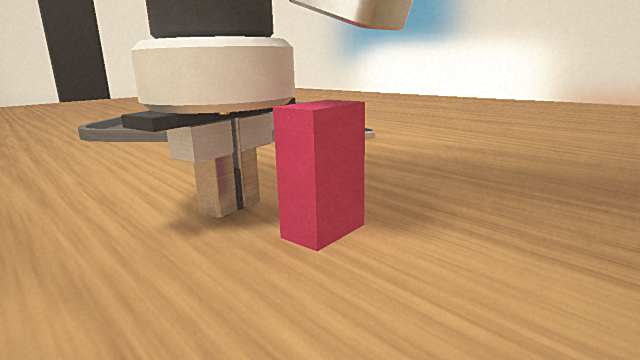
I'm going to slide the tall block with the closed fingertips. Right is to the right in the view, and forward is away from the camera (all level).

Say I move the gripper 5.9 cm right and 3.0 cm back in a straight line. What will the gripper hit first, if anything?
The tall block
